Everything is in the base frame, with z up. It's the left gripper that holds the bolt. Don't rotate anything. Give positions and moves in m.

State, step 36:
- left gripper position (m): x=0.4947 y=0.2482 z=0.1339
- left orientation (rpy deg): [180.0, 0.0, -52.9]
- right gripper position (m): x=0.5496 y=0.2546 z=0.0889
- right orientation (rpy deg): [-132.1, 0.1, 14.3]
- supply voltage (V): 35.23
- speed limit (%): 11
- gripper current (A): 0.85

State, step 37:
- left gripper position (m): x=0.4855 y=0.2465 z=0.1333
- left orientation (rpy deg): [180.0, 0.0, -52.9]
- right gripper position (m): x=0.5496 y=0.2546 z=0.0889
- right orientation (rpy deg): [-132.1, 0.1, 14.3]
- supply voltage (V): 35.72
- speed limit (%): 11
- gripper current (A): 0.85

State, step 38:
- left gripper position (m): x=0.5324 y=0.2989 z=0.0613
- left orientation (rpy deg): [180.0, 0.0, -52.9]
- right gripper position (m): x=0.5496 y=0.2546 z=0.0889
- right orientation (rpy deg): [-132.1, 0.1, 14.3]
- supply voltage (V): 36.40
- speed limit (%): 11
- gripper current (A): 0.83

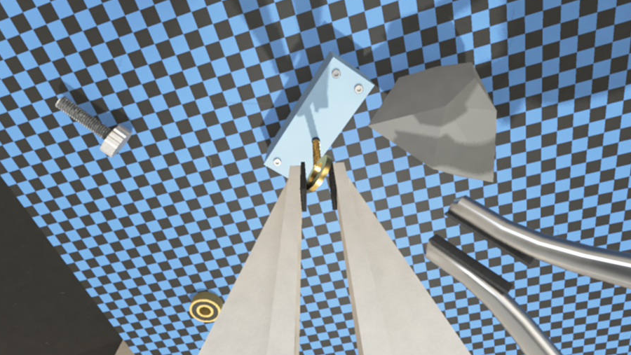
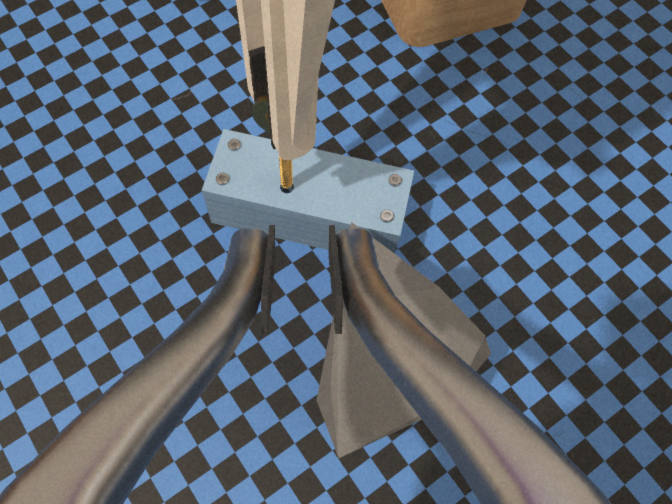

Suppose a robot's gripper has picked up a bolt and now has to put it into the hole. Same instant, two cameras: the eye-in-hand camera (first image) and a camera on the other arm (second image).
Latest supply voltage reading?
36.40 V

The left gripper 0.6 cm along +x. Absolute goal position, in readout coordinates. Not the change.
x=0.5384 y=0.2989 z=0.0613

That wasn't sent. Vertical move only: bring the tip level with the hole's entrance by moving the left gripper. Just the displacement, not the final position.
x=0.0000 y=0.0000 z=-0.0025
